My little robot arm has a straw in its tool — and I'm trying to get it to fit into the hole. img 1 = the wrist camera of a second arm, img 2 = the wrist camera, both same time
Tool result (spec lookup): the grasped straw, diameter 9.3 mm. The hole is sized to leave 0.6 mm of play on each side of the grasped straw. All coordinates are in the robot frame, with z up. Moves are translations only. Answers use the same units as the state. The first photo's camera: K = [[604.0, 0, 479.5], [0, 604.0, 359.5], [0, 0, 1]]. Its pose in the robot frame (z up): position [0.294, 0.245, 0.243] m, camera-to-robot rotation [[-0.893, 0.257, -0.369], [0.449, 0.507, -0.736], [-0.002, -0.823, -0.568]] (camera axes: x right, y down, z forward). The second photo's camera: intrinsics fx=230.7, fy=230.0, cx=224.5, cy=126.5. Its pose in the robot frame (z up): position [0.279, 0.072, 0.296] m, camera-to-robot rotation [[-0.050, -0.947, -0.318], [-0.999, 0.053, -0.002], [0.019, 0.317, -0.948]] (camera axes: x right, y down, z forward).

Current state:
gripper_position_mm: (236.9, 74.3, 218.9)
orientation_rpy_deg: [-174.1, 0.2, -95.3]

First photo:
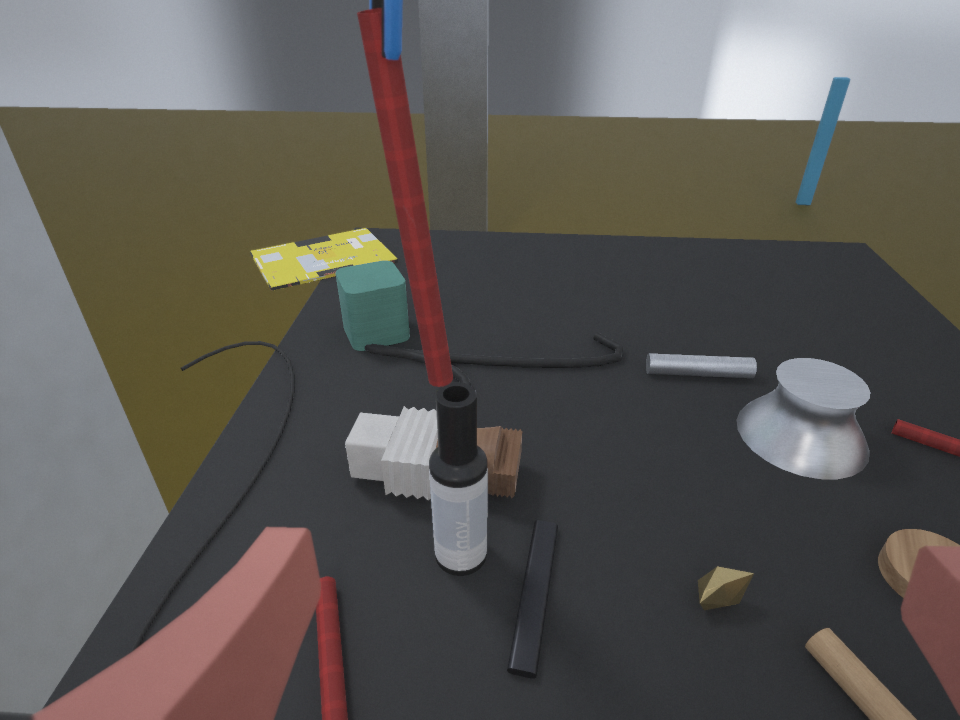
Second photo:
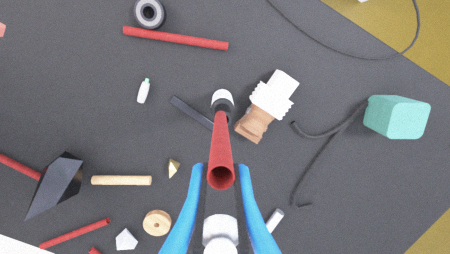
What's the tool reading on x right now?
236.9 mm
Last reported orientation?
[-174.1, 0.2, -95.3]
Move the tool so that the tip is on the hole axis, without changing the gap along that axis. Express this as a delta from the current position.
(-6.8, -1.8, 0.0)
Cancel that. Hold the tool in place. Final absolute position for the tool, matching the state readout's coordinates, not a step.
(236.9, 74.3, 218.9)
